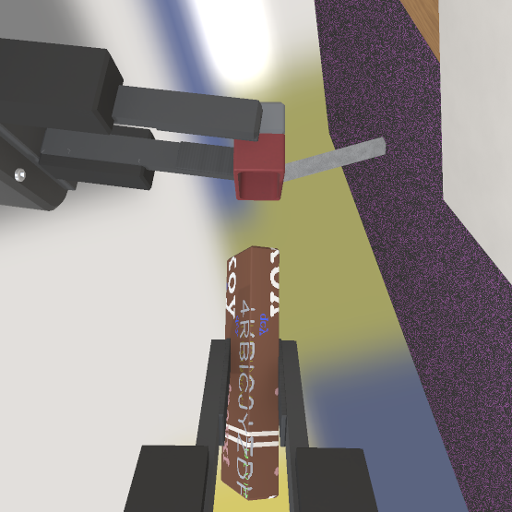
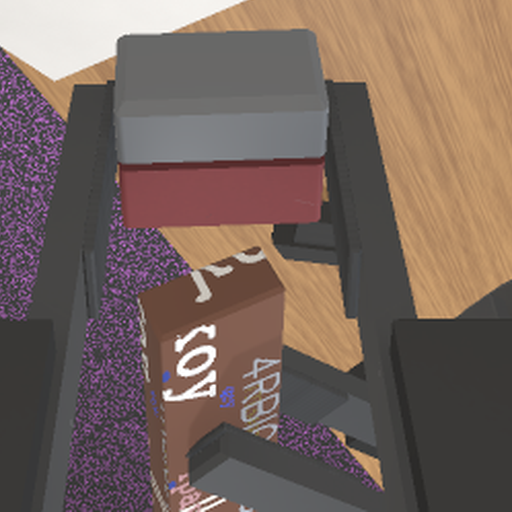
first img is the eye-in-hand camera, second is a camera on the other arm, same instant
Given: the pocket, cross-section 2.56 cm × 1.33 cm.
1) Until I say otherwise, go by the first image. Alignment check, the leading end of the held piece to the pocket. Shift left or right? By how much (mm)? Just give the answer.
Right, 1.9 mm
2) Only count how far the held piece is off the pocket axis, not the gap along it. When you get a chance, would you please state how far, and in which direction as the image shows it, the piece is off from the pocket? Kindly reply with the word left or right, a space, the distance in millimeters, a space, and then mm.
left 1.9 mm
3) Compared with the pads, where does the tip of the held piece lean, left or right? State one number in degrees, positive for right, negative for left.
0
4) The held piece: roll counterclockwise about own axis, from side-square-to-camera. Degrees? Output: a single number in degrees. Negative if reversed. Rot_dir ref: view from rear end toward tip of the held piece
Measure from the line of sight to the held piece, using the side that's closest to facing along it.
-22
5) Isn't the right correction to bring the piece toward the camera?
Yes
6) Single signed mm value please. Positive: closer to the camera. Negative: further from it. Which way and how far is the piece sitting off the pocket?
-1.4
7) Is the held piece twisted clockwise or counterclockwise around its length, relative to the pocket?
Clockwise
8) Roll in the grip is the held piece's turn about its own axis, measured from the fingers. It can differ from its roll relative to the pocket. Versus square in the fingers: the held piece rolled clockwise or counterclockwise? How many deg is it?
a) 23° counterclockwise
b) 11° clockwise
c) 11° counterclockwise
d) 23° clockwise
d
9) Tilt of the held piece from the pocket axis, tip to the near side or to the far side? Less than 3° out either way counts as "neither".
neither
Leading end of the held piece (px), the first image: (251, 253)
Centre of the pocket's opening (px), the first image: (258, 186)
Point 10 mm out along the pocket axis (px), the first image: (258, 215)
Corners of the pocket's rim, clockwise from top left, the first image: (237, 171), (280, 172), (276, 199), (239, 199)
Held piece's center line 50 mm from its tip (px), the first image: (249, 415)
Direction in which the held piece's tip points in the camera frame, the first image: [0.02, -0.97, 0.23]
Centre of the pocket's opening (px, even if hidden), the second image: (219, 183)
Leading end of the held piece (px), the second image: (211, 289)
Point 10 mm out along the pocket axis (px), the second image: (219, 227)
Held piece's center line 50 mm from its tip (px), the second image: (213, 457)
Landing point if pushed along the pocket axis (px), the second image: (210, 193)
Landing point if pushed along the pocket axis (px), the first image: (253, 188)
